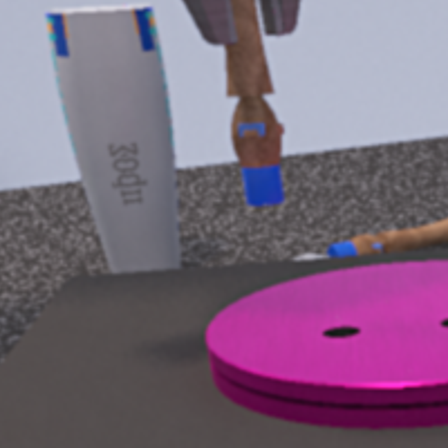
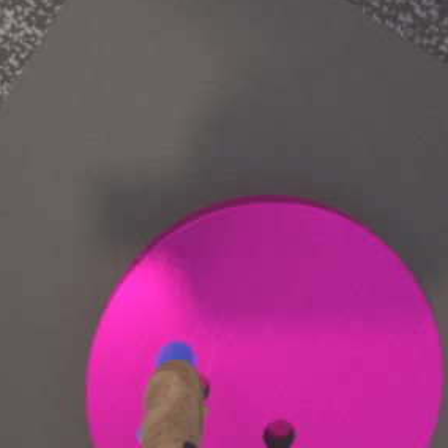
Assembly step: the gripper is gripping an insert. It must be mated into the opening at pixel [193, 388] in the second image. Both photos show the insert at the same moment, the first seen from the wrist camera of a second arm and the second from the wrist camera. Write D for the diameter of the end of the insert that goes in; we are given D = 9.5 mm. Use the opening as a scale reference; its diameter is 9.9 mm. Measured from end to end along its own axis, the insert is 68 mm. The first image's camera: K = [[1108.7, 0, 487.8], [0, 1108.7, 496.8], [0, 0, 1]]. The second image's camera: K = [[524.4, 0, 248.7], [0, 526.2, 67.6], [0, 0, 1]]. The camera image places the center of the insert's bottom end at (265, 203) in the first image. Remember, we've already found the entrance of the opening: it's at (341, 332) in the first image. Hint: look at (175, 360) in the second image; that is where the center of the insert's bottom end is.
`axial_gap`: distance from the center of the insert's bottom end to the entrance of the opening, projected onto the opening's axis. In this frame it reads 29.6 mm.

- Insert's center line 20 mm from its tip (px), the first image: (254, 121)
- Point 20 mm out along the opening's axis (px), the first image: (333, 253)
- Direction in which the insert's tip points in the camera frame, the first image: [0.07, 0.93, 0.37]
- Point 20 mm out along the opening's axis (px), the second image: (192, 435)
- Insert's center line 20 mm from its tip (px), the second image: (173, 408)
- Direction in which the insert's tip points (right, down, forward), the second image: [-0.12, 0.07, 0.99]
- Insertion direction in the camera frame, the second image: [-0.09, 0.00, 1.00]
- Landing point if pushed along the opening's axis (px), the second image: (180, 305)
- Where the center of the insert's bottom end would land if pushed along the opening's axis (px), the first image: (280, 315)

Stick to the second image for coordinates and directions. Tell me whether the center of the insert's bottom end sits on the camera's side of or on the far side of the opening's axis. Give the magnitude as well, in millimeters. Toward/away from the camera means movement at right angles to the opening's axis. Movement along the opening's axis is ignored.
24.6 mm to the camera's side

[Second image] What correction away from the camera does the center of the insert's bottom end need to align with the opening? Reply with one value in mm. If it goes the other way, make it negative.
+24.6

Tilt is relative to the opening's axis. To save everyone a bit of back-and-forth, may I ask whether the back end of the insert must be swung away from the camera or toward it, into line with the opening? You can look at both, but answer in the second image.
Away

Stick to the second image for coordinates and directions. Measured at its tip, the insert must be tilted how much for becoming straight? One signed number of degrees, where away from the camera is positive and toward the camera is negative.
-4°

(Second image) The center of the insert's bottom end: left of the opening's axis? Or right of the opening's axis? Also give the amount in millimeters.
5.1 mm left

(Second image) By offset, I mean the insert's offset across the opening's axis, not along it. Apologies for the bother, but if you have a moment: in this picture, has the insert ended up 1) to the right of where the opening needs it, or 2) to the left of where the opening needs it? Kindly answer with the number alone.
2
